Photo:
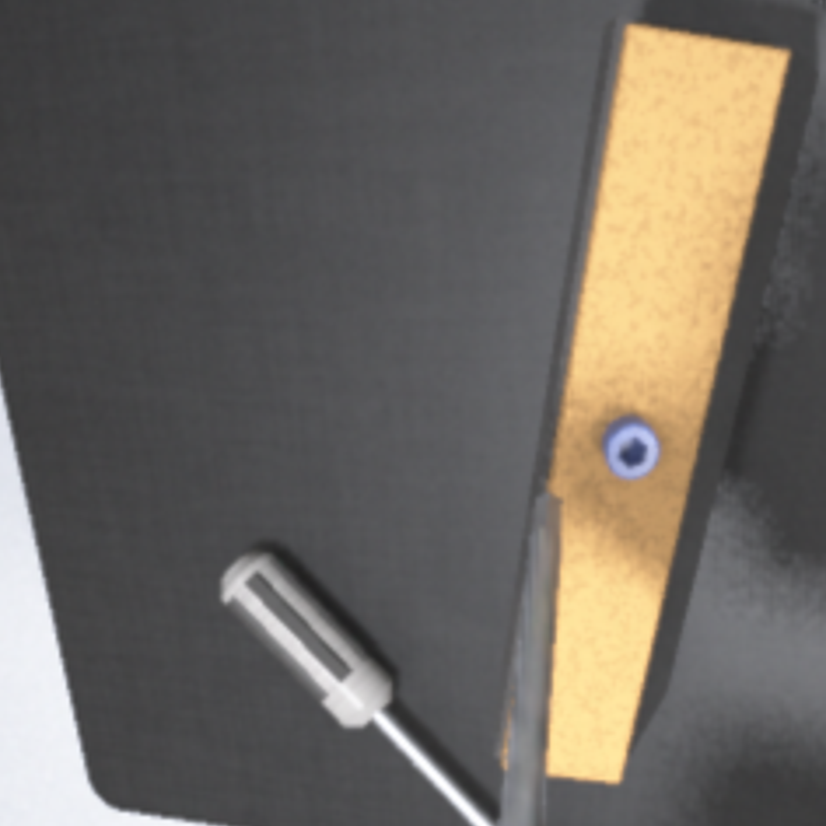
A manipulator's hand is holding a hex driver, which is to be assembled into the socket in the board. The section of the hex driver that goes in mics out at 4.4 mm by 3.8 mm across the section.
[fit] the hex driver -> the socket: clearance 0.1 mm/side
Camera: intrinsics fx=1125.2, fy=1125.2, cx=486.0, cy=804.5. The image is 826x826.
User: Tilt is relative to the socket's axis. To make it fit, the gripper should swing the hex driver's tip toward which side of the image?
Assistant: Left
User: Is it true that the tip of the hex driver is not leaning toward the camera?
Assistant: No
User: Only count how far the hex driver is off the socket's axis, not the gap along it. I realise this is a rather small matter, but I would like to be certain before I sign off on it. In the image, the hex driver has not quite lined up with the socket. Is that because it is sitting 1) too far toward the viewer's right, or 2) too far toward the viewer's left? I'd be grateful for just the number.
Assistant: 2
